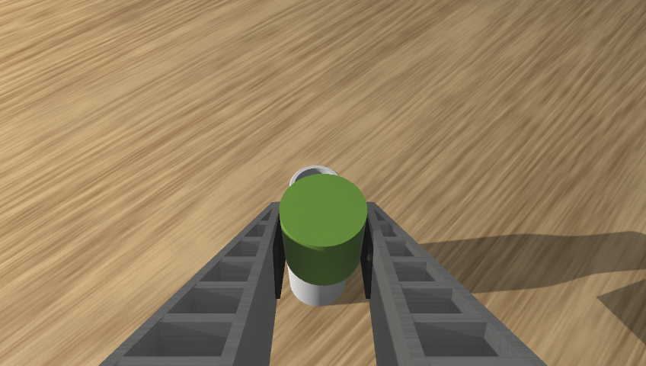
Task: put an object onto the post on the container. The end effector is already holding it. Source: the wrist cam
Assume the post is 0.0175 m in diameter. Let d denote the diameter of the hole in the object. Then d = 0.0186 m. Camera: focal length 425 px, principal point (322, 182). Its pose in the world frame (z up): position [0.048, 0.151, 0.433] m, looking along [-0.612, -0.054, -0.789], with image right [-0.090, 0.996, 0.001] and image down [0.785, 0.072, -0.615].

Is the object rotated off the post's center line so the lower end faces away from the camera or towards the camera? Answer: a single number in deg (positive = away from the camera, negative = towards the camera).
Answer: 0
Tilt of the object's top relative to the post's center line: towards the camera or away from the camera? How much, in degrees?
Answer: 0°
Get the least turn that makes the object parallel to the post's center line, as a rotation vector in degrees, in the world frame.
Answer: [0, 0, 0]
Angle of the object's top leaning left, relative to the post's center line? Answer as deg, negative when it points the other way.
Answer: 0
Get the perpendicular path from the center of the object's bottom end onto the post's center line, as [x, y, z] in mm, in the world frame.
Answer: [-24.2, -4.5, 0.0]
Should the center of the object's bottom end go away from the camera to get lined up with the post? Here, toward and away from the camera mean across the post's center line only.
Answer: Yes
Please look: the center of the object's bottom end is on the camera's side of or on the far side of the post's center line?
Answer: Camera's side
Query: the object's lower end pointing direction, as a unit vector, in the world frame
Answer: [0.00, 0.00, -1.00]
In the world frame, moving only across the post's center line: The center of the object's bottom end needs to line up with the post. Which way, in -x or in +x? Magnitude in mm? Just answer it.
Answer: -x, 24.2 mm
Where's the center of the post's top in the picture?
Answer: (316, 184)
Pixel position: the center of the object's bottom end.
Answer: (322, 250)
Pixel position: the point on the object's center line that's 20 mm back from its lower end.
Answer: (323, 212)
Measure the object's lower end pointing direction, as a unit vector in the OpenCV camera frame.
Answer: [0.00, 0.61, 0.79]
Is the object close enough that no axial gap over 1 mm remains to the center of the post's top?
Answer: Yes
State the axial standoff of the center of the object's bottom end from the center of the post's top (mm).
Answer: 0.2 mm
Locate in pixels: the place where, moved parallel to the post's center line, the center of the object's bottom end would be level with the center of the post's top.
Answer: (322, 250)
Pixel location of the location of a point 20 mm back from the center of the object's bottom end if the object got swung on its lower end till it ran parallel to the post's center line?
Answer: (322, 212)
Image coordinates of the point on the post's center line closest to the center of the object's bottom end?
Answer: (316, 184)
